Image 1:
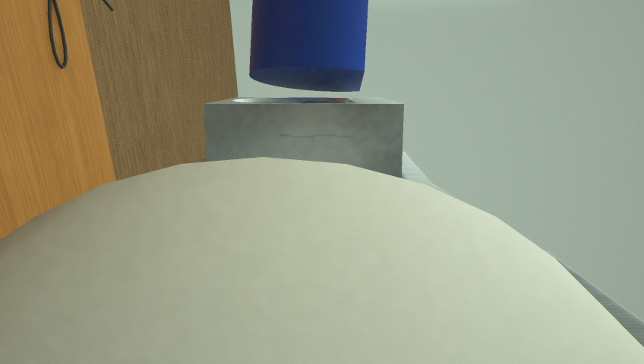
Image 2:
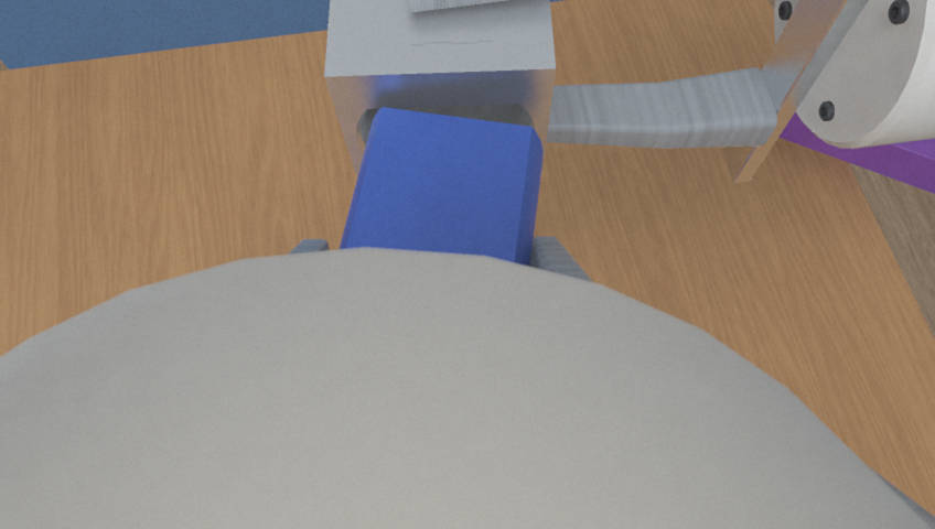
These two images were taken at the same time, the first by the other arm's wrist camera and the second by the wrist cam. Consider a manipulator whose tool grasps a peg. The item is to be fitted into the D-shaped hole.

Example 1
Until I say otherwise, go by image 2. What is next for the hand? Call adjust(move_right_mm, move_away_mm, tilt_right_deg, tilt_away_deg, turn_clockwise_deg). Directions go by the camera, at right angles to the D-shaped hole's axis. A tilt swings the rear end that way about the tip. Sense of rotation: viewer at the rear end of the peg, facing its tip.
adjust(-2.2, 3.9, 10, 3, -3)
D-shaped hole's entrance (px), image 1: [306, 99]
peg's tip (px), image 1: [321, 80]
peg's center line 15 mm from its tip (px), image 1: [324, 22]
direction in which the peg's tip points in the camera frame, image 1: [-0.05, 1.00, 0.04]
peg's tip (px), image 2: [456, 148]
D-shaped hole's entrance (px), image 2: [446, 138]
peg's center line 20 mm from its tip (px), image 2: [441, 228]
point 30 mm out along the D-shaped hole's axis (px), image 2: [447, 261]
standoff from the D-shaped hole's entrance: 5 mm
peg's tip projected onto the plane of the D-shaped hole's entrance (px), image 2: [456, 128]
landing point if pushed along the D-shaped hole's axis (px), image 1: [321, 100]
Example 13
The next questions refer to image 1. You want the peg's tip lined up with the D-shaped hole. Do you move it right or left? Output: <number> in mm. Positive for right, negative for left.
-4
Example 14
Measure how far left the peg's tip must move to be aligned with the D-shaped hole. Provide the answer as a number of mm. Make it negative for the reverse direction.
4
